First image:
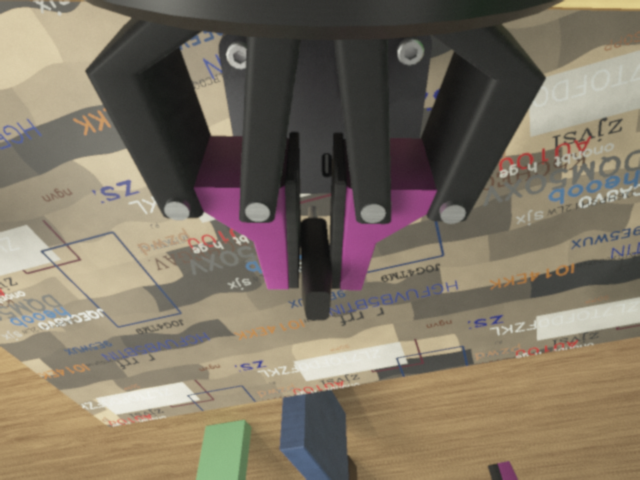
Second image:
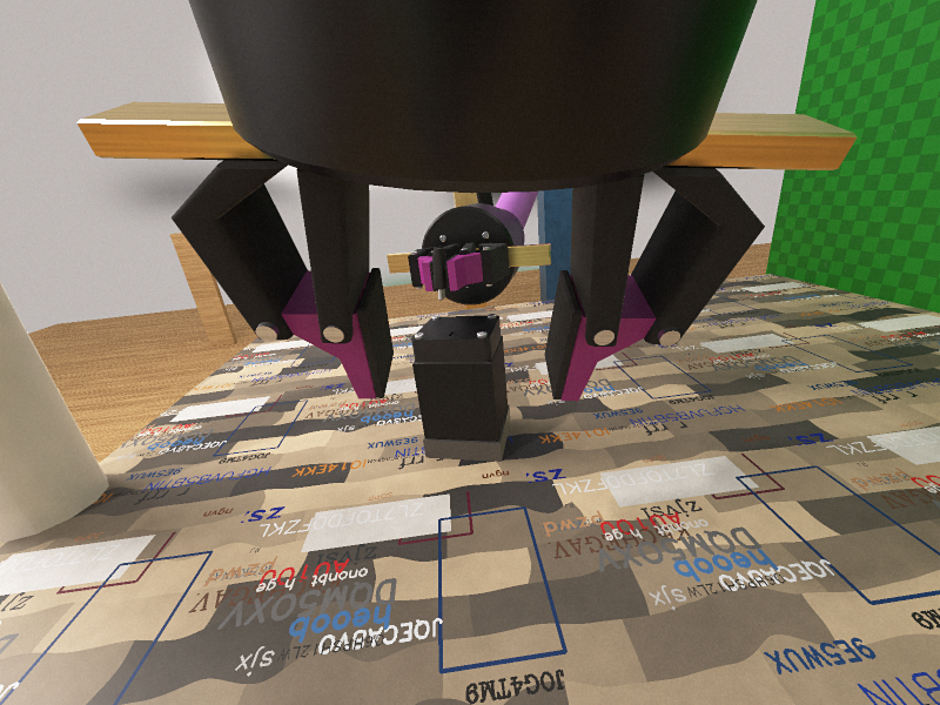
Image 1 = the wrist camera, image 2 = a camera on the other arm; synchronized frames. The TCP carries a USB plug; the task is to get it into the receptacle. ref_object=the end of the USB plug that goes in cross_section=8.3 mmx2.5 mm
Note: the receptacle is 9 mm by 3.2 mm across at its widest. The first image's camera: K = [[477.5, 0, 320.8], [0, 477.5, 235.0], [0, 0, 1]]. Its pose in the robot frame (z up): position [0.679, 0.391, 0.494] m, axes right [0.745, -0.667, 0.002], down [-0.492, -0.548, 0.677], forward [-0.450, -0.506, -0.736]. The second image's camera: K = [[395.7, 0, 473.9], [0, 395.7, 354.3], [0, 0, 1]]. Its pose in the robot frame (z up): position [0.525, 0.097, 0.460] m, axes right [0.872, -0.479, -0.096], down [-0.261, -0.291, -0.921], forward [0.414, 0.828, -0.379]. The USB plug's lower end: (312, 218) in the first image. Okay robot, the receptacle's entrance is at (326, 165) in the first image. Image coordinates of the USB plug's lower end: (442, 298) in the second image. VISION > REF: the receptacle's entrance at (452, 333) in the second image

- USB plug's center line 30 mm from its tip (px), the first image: (317, 300)
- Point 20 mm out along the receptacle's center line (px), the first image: (327, 207)
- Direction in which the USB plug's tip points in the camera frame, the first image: [-0.05, -0.62, 0.79]
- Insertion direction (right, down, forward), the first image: [0.00, -0.68, 0.74]
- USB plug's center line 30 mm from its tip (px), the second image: (439, 251)
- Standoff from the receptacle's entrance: 24.4 mm
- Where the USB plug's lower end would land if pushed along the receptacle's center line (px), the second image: (446, 334)
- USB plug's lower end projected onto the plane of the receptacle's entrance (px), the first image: (313, 165)
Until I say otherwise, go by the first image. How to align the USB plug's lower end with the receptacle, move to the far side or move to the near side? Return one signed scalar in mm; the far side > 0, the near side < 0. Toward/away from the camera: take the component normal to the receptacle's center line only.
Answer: 0.0
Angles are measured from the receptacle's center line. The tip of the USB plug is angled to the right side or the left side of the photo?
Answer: It is angled to the left side.
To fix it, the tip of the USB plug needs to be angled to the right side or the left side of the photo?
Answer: It needs to be angled to the right side.
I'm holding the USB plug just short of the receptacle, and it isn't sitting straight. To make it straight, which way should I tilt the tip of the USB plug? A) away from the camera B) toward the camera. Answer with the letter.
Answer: B
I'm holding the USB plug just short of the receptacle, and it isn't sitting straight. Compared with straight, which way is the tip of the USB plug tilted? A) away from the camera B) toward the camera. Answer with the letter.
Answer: A
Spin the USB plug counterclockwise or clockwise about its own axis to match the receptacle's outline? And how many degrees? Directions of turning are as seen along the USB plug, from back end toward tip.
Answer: Counterclockwise, 2°
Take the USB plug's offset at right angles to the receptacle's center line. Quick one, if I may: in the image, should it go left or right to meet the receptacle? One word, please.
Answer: right
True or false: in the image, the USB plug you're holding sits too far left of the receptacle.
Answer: True
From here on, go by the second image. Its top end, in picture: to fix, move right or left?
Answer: left
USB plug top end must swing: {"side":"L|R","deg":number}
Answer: {"side":"L","deg":4}
